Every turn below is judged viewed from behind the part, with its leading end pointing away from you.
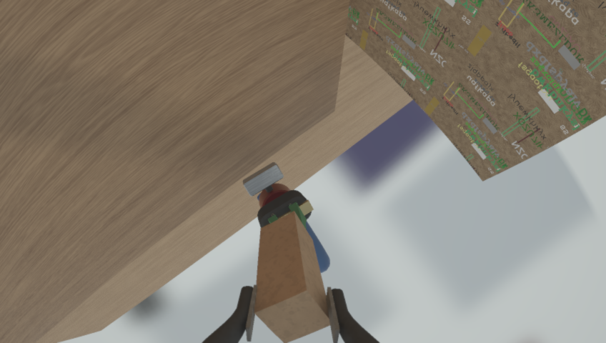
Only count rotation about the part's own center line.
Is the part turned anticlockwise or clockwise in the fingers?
anticlockwise
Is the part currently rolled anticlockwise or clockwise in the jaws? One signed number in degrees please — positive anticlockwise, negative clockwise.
+32
